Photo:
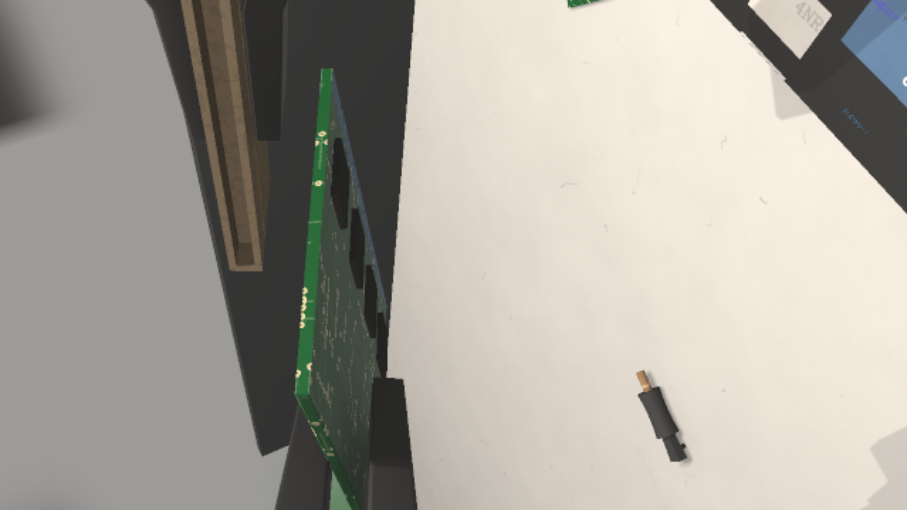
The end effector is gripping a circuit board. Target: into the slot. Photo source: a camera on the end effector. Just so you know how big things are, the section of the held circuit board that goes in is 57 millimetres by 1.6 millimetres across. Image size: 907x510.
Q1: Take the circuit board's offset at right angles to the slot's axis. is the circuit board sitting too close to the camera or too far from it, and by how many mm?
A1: too far from the camera, 7.1 mm
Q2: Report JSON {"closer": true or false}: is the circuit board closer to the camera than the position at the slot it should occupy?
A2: {"closer": false}
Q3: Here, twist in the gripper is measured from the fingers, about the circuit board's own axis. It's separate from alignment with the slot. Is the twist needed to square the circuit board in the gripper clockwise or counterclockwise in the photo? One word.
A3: clockwise
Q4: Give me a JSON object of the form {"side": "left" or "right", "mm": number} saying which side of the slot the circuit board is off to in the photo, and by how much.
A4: {"side": "right", "mm": 22.3}
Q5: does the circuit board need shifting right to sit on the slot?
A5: no
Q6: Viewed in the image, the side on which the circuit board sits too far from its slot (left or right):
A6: Right
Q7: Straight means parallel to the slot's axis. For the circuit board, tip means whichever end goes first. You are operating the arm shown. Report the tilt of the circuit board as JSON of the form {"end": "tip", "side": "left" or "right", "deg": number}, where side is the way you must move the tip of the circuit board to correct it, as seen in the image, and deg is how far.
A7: {"end": "tip", "side": "left", "deg": 2}
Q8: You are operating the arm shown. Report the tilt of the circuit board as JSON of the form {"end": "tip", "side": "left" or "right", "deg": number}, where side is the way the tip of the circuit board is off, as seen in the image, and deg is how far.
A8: {"end": "tip", "side": "right", "deg": 2}
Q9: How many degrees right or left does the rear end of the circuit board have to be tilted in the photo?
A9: 2° right.
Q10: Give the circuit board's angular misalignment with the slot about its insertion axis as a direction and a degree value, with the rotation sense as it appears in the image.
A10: anticlockwise 11 deg
